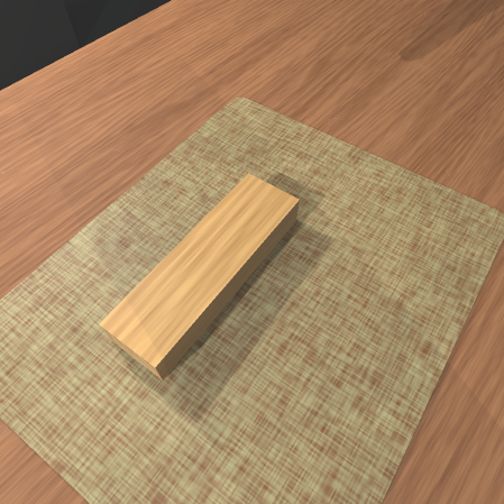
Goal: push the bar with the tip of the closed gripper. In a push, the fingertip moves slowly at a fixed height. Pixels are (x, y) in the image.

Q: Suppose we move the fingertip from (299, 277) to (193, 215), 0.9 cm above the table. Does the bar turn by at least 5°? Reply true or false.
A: true
